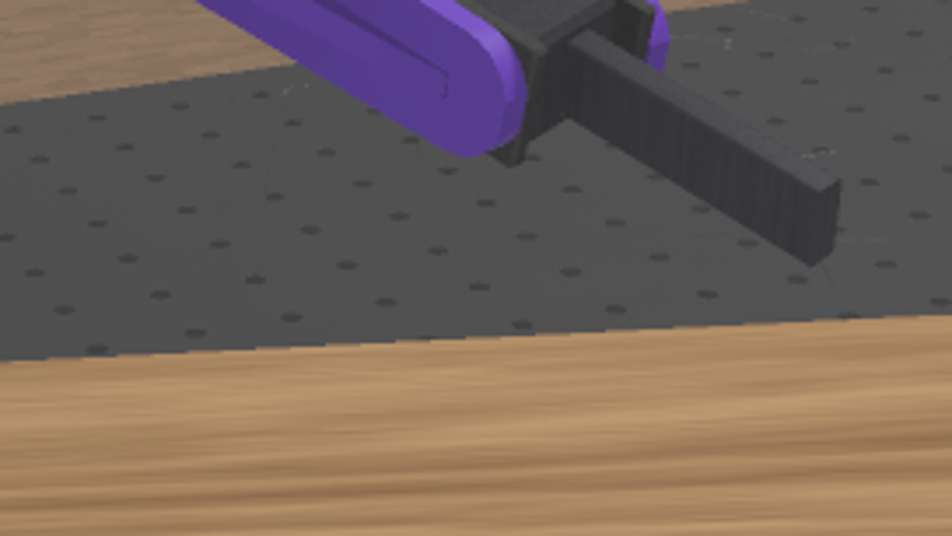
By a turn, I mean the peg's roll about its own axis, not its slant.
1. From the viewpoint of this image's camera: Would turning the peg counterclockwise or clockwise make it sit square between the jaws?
clockwise
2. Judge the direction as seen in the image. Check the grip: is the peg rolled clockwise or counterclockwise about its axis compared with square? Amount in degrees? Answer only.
12° counterclockwise
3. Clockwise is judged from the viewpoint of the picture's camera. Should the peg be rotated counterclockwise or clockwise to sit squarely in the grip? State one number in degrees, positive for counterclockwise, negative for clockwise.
-12
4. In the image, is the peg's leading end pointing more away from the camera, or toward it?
toward
